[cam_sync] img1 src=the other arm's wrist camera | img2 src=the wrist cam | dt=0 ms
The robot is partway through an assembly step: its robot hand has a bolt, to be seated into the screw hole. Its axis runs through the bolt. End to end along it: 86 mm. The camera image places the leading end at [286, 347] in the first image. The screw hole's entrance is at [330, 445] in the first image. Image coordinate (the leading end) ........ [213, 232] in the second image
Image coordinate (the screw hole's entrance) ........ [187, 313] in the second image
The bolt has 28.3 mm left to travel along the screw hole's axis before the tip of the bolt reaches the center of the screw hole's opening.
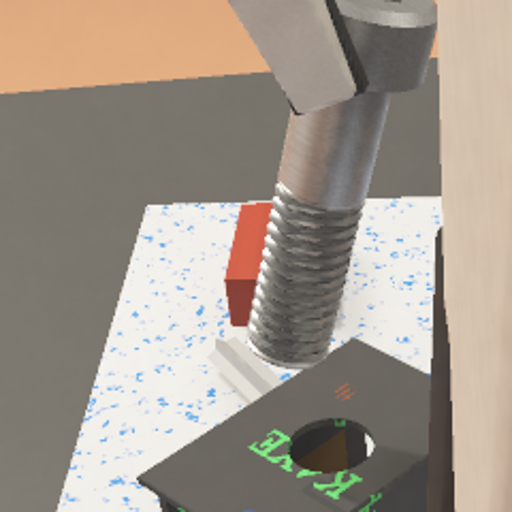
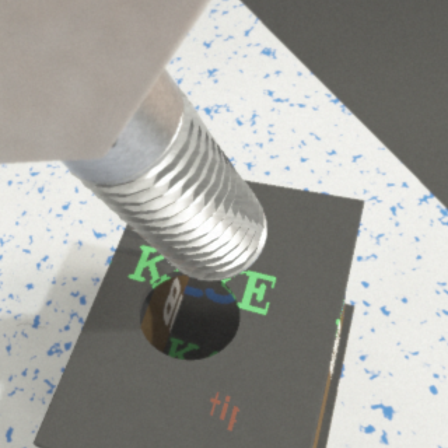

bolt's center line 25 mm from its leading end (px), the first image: [307, 254]
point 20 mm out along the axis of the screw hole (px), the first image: [323, 379]
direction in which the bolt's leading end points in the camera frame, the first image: [-0.26, 0.76, 0.59]
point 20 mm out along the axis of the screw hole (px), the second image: [175, 265]
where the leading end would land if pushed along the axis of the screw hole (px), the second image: [226, 305]
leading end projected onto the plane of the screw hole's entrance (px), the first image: [298, 441]
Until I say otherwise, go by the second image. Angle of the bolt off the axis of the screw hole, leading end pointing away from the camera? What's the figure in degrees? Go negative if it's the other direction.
8
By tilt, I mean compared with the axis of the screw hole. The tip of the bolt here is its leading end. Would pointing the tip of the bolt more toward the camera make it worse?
No
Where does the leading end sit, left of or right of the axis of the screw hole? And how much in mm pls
right, 8.3 mm
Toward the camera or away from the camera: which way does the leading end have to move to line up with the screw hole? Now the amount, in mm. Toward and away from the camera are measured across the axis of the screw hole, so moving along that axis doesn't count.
toward, 0.4 mm
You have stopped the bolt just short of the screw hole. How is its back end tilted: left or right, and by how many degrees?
Left, 15°
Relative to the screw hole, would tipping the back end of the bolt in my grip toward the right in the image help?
Yes
